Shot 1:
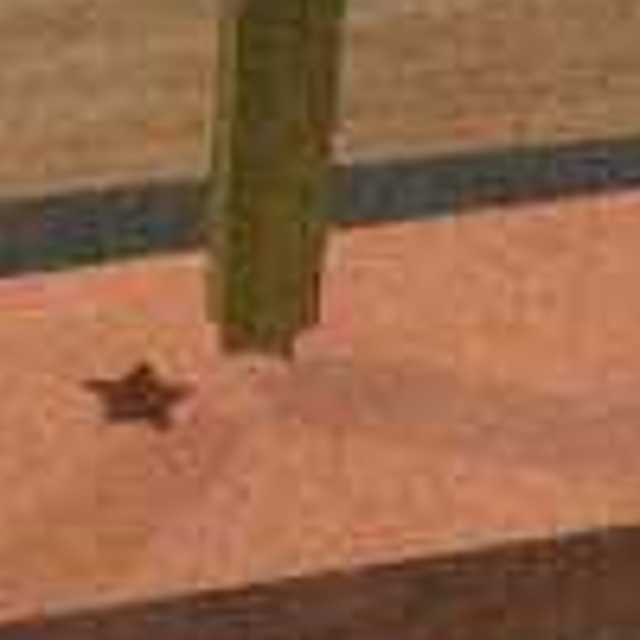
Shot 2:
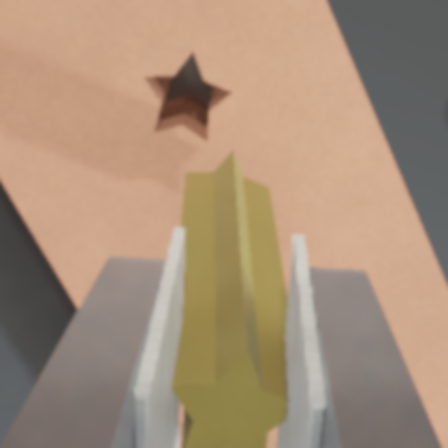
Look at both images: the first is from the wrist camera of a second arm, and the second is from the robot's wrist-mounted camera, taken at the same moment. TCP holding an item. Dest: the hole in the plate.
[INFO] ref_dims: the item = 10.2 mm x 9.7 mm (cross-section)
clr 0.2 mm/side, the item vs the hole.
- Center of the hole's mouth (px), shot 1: x=138, y=397
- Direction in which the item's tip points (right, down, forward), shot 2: [-0.02, -0.49, 0.87]
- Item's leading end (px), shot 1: x=260, y=330
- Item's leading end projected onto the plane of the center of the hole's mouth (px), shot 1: x=258, y=381
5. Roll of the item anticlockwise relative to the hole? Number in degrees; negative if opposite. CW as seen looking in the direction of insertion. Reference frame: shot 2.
-1
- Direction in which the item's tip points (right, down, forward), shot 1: [-0.01, 0.78, 0.63]
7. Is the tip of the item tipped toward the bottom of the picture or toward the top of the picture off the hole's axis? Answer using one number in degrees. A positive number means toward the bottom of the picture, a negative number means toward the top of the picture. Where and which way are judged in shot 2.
-1
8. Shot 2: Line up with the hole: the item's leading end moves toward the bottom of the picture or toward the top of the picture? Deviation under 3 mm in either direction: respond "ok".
Up
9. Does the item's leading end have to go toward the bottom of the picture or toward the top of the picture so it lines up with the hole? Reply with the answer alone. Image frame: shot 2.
Up
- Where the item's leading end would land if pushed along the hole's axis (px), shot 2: x=225, y=180
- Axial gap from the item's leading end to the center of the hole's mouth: 5.8 mm
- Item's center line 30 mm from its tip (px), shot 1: x=278, y=43
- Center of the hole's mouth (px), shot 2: x=186, y=99
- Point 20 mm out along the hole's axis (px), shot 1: x=137, y=219
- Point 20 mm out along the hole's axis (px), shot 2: x=175, y=135
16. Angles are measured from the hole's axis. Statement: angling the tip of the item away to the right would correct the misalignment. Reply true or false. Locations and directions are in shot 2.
true
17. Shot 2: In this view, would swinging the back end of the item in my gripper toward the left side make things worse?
No
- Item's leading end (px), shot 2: x=225, y=193
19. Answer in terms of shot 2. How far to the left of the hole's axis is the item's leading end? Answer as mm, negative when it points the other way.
-4.8
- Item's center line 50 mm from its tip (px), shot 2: x=231, y=378
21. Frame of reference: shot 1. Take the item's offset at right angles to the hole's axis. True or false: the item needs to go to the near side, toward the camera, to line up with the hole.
True
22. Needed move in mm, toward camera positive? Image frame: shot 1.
2.5 mm
